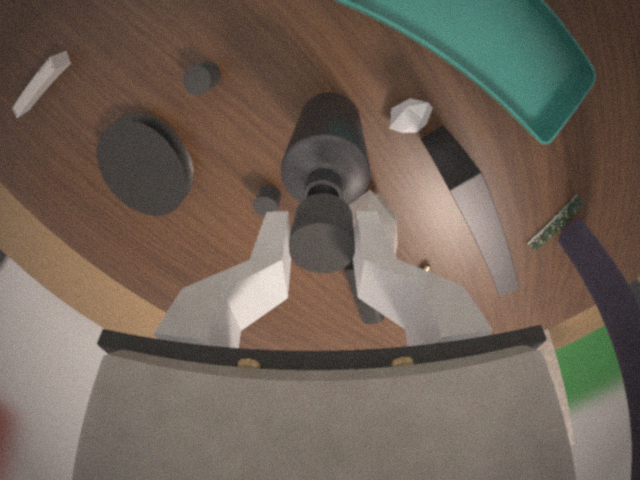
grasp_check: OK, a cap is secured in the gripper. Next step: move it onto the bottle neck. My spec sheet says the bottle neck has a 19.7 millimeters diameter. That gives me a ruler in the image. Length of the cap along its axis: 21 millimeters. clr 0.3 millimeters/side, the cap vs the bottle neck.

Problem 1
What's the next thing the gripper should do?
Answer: Tilt the cap's back end 5.2° away from the camera, pivoting on its leading end. Shift the cap 1.1 mm left and 2.2 mm away from the camera. Then slide it straight on.
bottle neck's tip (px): (323, 197)
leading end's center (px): (323, 218)
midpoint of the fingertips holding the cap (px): (322, 232)
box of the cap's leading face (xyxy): [294, 193, 352, 240]
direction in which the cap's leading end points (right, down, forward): [0.06, -0.66, 0.75]
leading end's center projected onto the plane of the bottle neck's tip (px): (325, 194)
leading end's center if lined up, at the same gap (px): (320, 221)
